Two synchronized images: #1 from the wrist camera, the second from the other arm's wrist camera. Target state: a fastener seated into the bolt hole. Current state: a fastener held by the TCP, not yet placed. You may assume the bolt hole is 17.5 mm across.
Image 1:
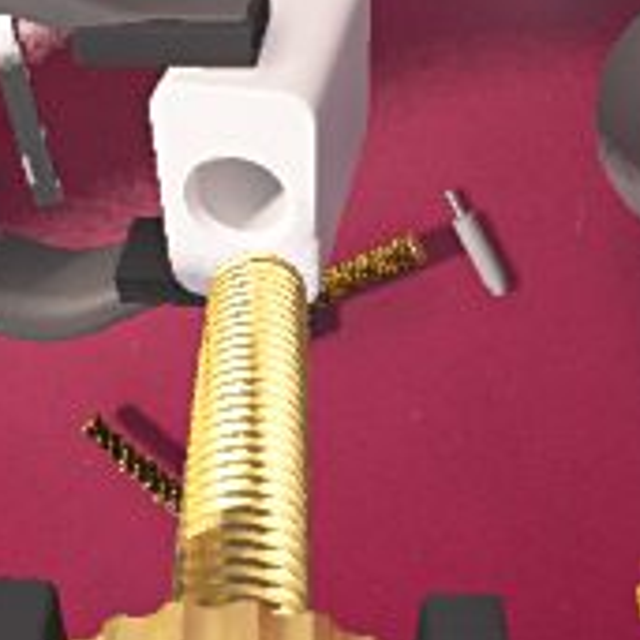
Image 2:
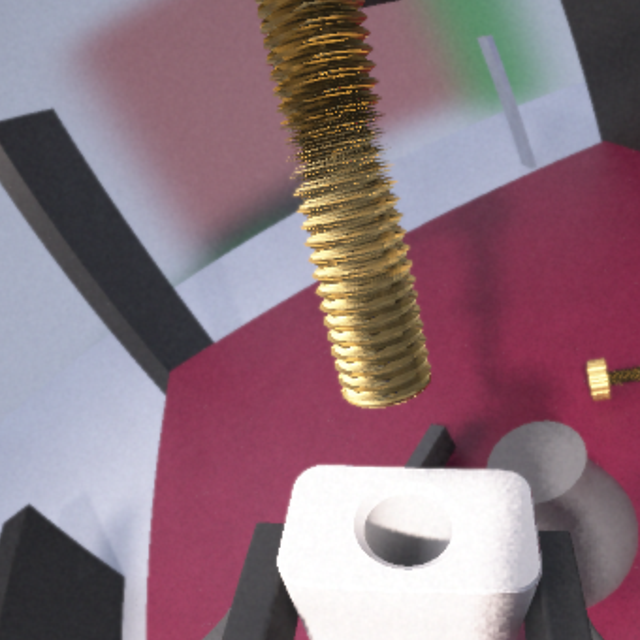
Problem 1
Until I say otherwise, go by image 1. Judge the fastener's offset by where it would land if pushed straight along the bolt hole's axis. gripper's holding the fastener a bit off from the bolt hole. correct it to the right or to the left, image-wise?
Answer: to the left

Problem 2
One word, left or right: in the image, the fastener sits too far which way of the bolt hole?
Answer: right

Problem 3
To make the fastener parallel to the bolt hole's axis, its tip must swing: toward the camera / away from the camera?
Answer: toward

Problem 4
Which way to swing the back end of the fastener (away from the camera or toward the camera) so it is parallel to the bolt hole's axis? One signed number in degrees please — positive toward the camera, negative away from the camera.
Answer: -14

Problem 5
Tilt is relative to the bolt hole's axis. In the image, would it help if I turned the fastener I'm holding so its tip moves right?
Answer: Yes

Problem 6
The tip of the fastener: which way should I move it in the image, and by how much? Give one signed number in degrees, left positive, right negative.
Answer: -8°

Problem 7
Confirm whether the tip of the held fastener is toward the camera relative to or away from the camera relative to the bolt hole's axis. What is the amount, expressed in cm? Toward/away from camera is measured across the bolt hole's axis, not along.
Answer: toward, 0.67 cm
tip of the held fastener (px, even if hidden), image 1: (258, 291)
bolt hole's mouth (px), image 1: (239, 202)
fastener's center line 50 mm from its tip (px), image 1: (244, 518)
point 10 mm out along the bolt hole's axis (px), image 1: (224, 238)
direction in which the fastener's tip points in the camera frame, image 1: [-0.01, -0.58, 0.82]
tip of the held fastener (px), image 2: (387, 386)
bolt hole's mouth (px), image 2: (408, 522)
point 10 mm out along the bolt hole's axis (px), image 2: (407, 490)
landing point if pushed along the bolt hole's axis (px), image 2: (392, 482)
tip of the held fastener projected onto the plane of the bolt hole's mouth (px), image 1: (293, 193)

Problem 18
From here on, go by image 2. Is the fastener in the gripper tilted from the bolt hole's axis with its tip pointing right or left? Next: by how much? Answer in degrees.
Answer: right, 9°

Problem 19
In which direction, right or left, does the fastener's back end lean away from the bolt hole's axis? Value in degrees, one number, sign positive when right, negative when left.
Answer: -9

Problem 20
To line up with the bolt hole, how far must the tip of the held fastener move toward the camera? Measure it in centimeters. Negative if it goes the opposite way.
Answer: 1.04

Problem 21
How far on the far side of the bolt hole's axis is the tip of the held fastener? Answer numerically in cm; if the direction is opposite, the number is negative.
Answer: 1.04

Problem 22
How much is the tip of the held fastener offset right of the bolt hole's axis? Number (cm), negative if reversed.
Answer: -0.27

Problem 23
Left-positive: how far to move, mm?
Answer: -2.7 mm
